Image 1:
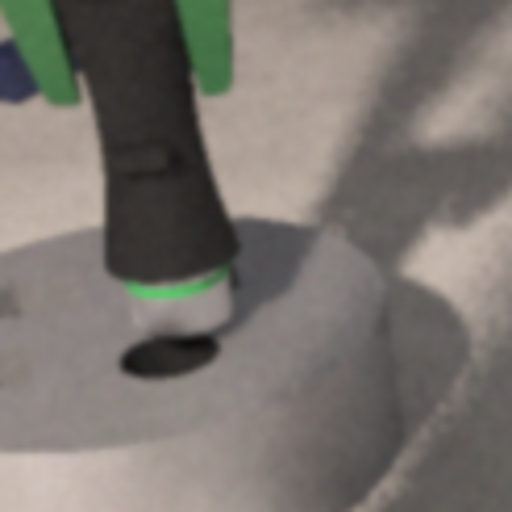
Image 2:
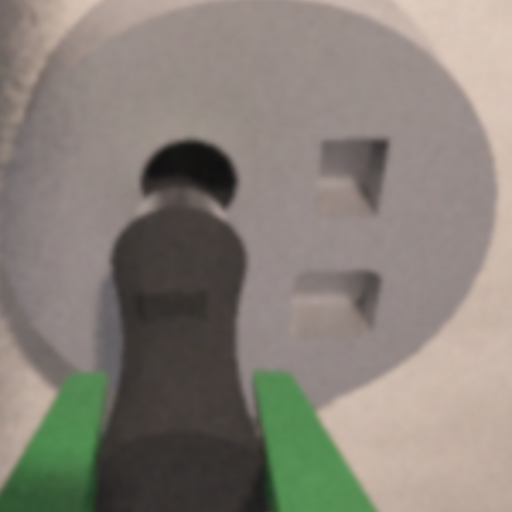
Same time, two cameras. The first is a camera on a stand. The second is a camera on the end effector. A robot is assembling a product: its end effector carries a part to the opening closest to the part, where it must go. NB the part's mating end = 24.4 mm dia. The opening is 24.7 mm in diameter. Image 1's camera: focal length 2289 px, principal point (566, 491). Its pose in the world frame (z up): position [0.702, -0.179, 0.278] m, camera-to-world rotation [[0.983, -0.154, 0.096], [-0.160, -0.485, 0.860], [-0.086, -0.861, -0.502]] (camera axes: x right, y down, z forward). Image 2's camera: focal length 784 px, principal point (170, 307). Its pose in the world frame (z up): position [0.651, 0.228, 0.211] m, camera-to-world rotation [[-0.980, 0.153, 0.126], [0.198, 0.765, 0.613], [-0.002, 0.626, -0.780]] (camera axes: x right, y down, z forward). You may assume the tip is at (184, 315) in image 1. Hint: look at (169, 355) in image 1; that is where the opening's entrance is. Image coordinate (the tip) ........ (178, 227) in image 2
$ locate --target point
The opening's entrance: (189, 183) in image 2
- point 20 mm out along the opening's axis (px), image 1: (155, 279)
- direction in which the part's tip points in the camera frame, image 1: [0.09, 0.86, 0.50]
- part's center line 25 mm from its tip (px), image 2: (178, 287)
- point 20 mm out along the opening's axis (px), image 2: (190, 227)
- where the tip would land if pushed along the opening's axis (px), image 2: (178, 216)
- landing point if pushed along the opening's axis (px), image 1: (187, 336)

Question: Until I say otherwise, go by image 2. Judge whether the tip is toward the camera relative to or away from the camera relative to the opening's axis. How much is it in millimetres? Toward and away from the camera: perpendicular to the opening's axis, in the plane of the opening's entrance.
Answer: 9 mm away

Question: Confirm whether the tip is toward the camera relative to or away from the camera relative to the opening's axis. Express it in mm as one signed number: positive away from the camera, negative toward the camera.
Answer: 9

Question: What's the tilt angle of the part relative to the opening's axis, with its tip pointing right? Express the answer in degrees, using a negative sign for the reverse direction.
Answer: 0

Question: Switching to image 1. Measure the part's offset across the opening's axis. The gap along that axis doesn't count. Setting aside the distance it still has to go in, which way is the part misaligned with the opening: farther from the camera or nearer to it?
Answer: Farther

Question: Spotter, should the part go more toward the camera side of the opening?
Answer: Yes
